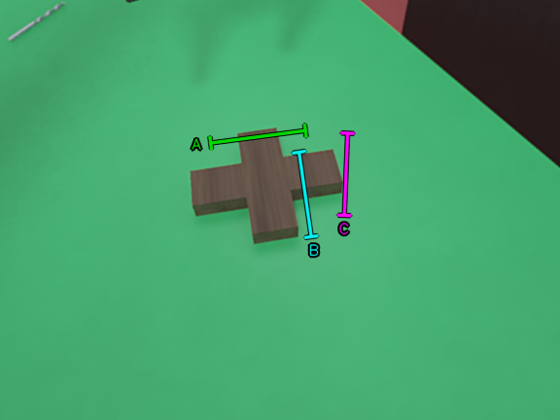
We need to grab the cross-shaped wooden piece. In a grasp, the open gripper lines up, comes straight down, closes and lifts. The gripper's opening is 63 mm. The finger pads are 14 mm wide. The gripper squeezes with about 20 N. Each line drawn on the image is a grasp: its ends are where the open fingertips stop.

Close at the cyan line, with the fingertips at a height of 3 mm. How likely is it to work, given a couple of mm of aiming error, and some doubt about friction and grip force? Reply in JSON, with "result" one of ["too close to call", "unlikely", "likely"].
{"result": "likely"}
